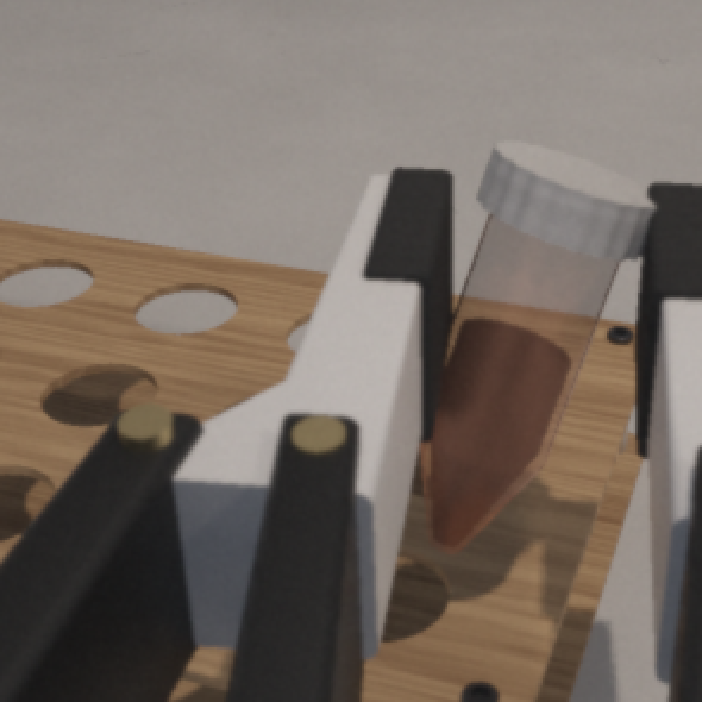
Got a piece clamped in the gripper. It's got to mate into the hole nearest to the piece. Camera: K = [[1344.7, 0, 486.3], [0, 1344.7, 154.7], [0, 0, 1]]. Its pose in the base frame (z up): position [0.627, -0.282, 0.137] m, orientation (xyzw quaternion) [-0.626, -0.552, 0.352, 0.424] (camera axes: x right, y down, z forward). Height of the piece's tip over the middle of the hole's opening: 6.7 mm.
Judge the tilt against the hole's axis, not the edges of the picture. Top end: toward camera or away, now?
away

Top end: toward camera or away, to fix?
toward

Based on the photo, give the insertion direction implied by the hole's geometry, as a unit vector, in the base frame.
[0.00, 0.00, -1.00]

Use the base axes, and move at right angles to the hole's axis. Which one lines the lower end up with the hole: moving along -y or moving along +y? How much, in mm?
7.7 mm -y

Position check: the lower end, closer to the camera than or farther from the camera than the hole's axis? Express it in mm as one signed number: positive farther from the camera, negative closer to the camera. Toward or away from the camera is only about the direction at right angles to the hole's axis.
0.5
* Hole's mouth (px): [380, 592]
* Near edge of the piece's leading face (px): [445, 553]
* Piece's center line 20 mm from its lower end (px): [497, 397]
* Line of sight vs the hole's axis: 49°
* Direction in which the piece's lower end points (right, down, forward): [-0.32, 0.93, 0.19]
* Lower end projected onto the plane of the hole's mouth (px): [443, 588]
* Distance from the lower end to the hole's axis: 7.7 mm
